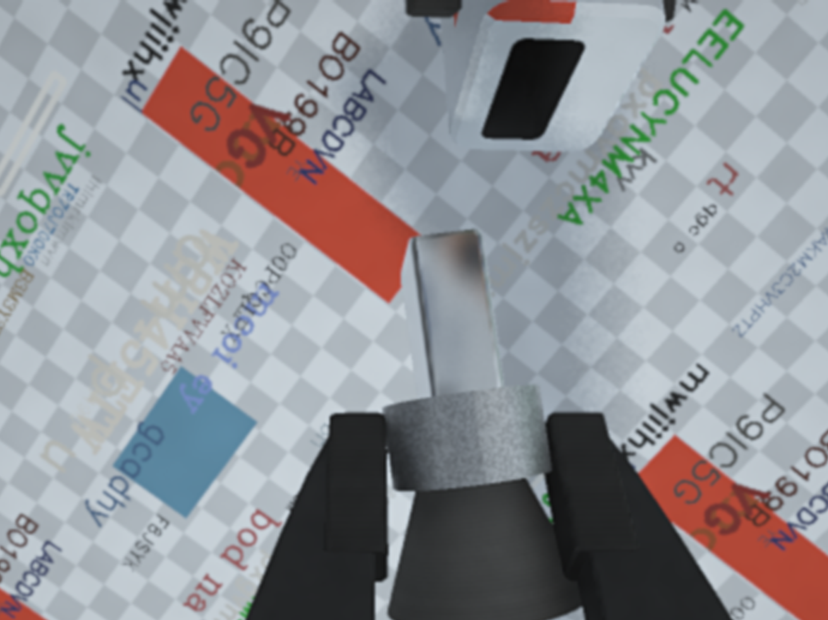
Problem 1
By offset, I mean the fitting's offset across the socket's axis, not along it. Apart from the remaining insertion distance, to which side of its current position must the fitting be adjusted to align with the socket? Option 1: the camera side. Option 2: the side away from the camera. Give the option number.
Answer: 2
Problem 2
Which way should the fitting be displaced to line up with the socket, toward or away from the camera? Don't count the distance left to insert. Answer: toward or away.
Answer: away
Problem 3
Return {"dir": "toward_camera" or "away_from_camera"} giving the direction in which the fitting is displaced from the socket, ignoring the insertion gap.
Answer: {"dir": "toward_camera"}
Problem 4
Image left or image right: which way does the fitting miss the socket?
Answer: Image left
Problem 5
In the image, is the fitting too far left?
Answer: Yes
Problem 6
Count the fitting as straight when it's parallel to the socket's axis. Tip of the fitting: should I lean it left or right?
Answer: Right.
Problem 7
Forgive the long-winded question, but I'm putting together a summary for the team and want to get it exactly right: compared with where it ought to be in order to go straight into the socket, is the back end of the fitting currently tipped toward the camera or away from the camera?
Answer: Away
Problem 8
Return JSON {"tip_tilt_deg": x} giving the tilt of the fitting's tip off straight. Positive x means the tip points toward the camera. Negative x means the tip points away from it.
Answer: {"tip_tilt_deg": 15}
